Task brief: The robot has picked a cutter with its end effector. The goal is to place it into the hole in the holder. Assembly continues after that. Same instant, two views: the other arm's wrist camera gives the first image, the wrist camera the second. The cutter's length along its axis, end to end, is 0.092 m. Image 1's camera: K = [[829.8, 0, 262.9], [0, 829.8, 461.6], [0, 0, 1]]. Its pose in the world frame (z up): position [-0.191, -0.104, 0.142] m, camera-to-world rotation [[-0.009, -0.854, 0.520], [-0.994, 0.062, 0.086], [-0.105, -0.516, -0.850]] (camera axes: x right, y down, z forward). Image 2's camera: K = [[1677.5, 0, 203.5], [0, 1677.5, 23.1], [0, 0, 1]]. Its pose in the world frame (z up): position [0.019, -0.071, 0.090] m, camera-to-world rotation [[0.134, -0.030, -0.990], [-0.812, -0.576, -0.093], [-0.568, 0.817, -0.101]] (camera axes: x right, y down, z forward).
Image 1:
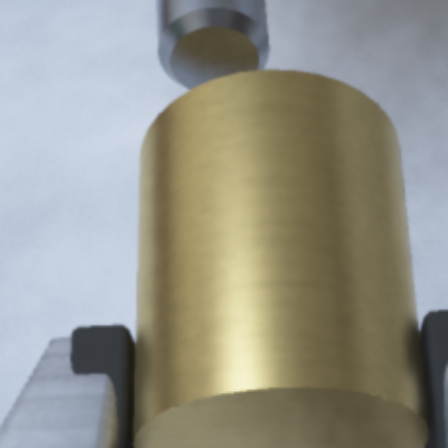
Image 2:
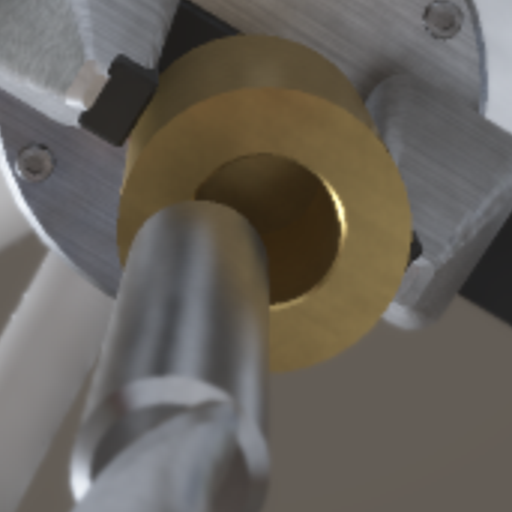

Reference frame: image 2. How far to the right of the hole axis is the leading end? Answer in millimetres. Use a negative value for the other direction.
-5.7
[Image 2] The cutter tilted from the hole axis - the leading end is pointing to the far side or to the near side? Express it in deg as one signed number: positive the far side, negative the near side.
0
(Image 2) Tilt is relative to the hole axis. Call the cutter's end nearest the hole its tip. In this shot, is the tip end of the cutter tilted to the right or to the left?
It's tilted to the right.
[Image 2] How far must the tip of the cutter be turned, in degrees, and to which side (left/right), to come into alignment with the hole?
2 degrees, left
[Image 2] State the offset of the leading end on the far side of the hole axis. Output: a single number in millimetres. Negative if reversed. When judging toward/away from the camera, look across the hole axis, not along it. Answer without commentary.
-0.9
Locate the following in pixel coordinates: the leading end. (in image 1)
(214, 62)
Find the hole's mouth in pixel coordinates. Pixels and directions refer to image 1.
(269, 168)
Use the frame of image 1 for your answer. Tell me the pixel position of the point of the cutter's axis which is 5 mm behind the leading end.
(212, 22)
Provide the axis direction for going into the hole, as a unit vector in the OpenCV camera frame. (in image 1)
[0.03, 0.95, -0.32]
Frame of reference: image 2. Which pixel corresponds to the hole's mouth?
(264, 232)
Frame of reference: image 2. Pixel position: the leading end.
(198, 264)
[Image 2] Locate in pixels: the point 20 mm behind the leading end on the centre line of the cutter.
(186, 350)
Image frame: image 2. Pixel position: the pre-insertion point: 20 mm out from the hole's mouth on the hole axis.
(275, 305)
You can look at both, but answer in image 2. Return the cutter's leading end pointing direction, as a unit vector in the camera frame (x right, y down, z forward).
[0.04, -0.15, 0.99]
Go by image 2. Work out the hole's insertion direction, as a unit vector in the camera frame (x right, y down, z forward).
[-0.01, -0.15, 0.99]
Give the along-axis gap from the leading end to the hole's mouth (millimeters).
11.0
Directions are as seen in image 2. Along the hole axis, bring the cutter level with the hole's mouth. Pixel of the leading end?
(197, 227)
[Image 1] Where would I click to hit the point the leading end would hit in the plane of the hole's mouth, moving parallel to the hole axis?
(216, 153)
